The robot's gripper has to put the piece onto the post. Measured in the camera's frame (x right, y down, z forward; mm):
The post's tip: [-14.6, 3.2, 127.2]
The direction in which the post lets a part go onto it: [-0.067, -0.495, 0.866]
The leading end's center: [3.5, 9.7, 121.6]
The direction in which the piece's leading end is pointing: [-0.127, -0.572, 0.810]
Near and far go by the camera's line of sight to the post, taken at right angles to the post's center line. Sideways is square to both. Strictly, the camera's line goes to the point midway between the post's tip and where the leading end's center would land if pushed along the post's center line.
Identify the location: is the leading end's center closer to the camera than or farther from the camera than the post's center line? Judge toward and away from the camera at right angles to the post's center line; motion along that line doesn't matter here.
Farther
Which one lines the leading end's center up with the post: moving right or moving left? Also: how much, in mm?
Left, 17.4 mm
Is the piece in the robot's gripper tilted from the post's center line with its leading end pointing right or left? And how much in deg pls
Left, 3.3°
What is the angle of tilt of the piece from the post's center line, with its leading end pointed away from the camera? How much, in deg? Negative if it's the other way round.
-5.5
